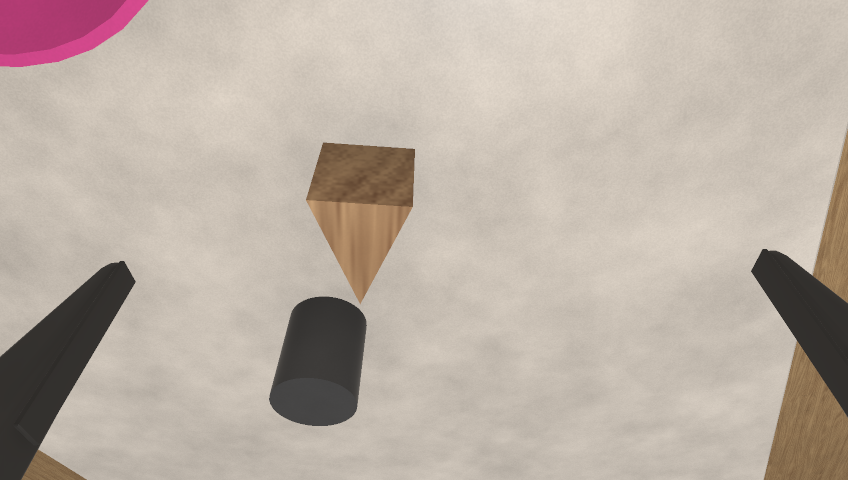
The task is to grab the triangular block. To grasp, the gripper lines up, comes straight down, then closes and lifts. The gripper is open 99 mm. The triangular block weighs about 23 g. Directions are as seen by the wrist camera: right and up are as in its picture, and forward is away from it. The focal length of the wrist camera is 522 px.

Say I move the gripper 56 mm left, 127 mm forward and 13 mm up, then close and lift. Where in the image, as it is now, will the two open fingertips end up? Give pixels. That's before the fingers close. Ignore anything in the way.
[168, 220] and [414, 215]

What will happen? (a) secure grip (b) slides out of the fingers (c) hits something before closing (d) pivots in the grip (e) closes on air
a
